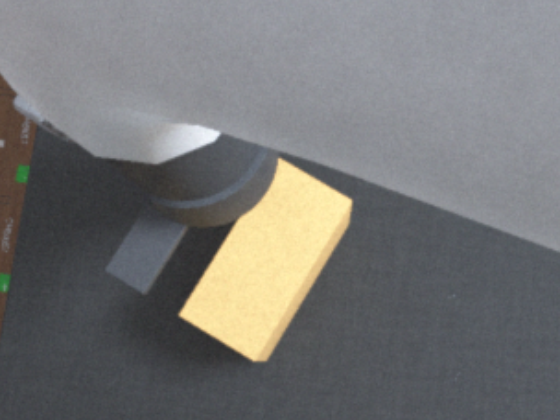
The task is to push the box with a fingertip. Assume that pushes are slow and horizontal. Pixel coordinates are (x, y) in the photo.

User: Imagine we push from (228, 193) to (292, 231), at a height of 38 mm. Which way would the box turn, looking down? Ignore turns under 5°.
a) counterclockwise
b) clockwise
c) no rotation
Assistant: b
